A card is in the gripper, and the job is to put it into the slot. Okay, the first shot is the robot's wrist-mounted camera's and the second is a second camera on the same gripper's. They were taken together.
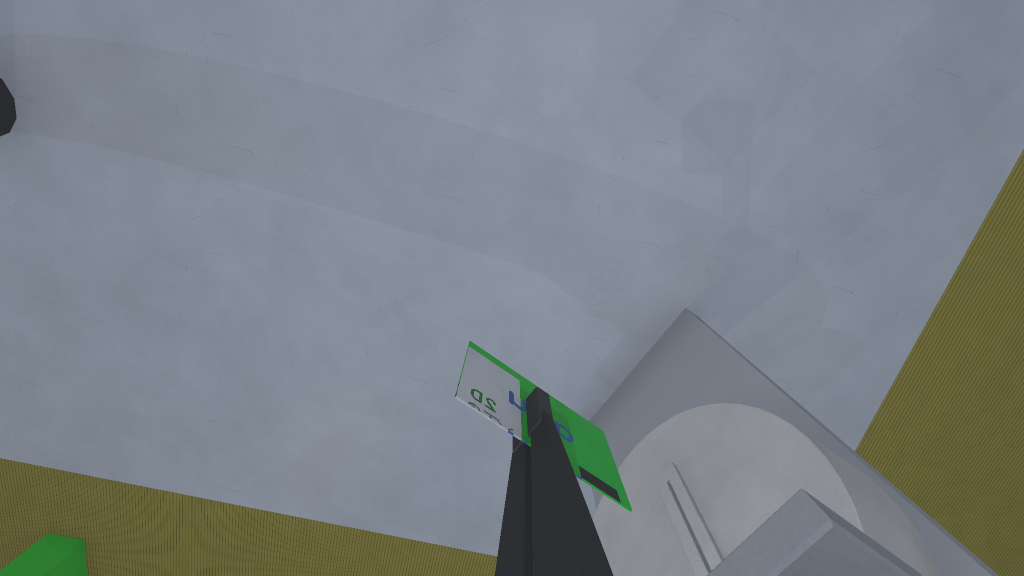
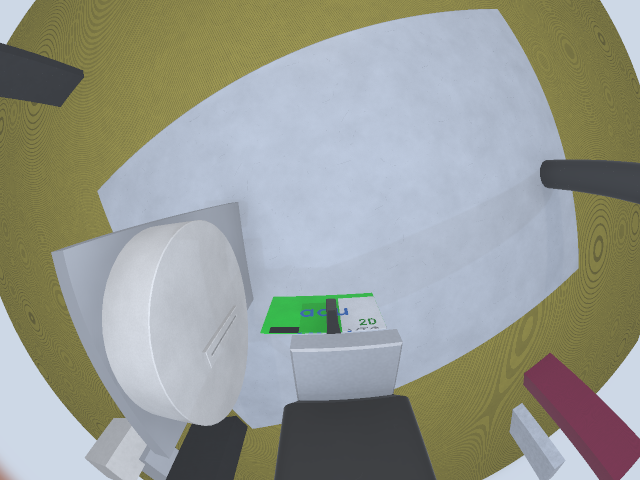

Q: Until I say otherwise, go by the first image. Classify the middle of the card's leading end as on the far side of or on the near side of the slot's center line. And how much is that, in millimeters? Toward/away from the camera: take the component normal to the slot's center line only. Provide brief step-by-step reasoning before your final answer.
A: The first image: leading end at (615, 466), slot at (688, 527)
The second image: leading end at (267, 313), slot at (225, 333)
Let g be the gap along the axis, d the offset away from the first image's camera, and s the offset downward in the first image
s ≈ -6.4 mm
In the first image it looks 35.7 mm out along the axis: 0.75 g + 0.66 d + 0.01 s = 35.7
In the second image it looks -15.9 mm across the axis (down is positive): -0.89 d - 0.46 s = -15.9
Solving: g = 29.1 mm, d = 21.2 mm
Answer: 21.2 mm to the far side
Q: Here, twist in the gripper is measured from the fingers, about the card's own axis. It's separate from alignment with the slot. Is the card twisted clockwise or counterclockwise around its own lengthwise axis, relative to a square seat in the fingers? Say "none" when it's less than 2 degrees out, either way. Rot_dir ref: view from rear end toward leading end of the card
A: none
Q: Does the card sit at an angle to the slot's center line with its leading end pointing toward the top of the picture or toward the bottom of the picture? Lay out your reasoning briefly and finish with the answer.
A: Leading end at (615, 466)
50 mm back along its center line: (529, 409)
If it were straight, that would be at (526, 412)
The difference has a component of 4.4 px toward the top of the picture
At about 2.31 px/mm, that's 4.4 / 2.31 = 1.9 mm
Its rear end leans asin(1.9 / 50) = 2° that way, so its leading end points toward the bottom of the picture
Answer: down
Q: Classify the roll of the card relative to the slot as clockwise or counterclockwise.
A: counterclockwise
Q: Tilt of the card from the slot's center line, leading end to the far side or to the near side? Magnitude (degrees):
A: 1 degree to the far side
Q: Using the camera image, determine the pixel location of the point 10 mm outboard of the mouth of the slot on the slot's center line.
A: (670, 516)
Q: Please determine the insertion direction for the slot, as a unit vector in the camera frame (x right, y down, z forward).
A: [0.83, 0.54, 0.14]
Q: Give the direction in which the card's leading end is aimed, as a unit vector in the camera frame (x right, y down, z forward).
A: [0.80, 0.58, 0.15]
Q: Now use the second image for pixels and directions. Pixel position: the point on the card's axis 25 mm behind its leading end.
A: (299, 312)
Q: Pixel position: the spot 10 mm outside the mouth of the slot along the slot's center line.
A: (237, 333)
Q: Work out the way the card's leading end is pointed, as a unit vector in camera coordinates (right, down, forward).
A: [-1.00, 0.04, 0.01]
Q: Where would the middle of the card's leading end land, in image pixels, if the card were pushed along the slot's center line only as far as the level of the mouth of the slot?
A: (232, 313)
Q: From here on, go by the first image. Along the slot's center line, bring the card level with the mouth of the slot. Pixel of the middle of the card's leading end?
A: (664, 495)
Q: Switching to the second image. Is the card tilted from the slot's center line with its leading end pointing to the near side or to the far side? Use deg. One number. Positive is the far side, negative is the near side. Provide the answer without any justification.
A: -1
